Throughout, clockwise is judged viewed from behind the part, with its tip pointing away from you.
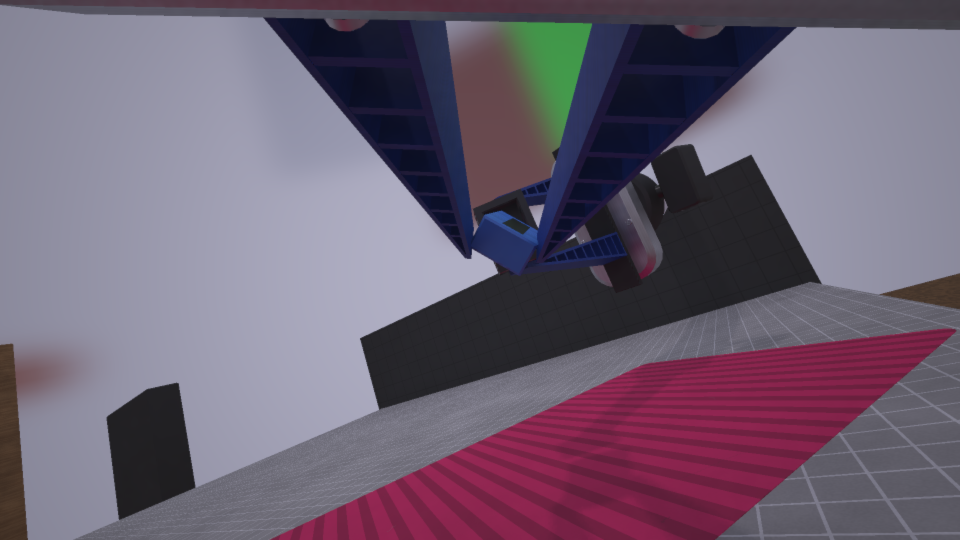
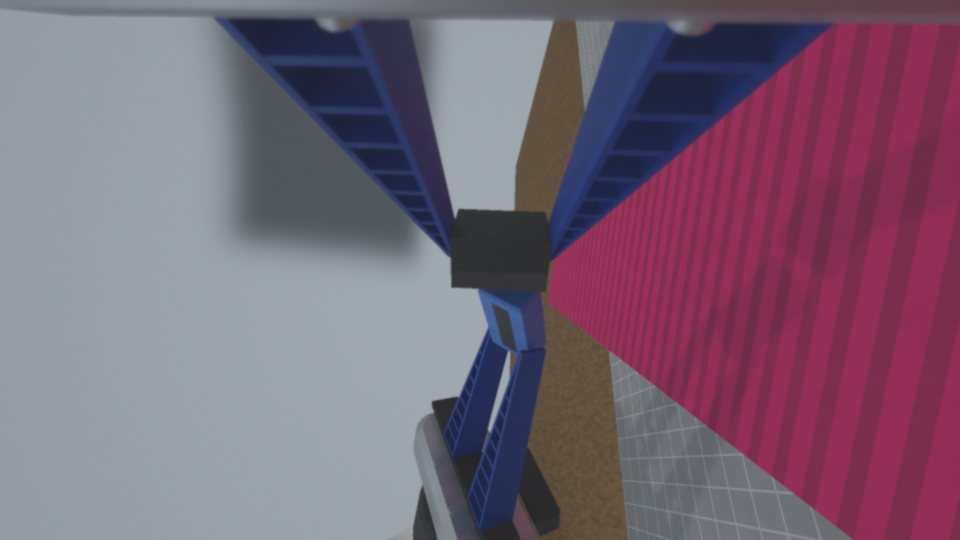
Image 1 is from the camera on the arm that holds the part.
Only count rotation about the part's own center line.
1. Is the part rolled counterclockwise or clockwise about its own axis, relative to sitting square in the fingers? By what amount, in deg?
Clockwise, 25 degrees
